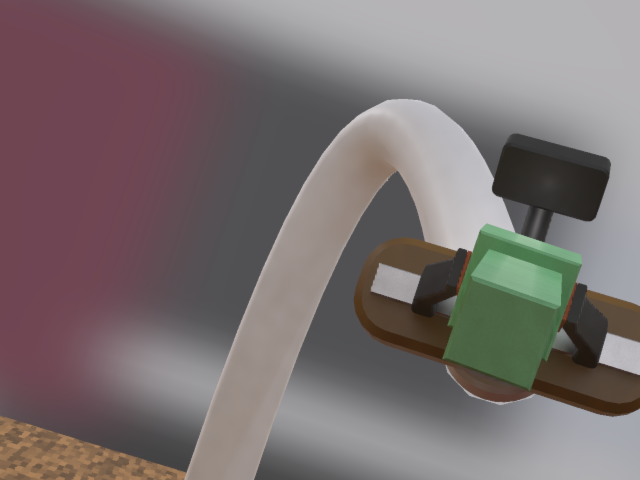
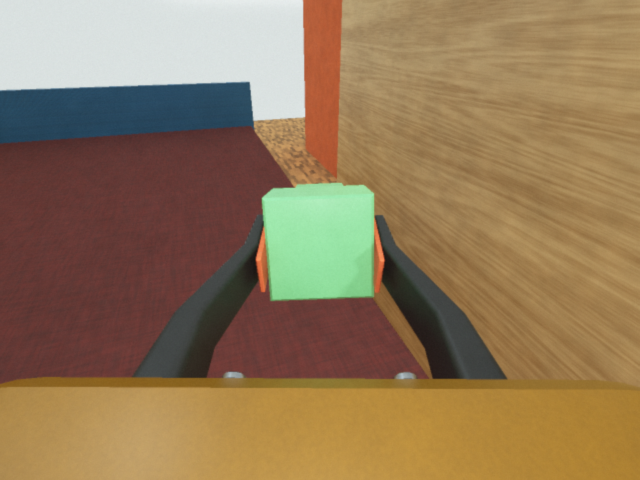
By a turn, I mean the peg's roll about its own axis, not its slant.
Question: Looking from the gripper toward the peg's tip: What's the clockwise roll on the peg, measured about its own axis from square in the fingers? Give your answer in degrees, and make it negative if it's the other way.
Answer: -3
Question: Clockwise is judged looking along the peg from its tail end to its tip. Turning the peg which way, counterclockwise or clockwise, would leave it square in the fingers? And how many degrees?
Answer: 3° clockwise
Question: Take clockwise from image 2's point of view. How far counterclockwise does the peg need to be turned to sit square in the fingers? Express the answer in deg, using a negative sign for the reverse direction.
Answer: -3
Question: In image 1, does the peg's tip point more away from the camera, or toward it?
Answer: Toward
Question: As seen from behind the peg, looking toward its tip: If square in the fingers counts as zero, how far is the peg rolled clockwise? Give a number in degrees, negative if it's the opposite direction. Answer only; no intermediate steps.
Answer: -3
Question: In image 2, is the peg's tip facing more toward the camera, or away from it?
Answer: Away
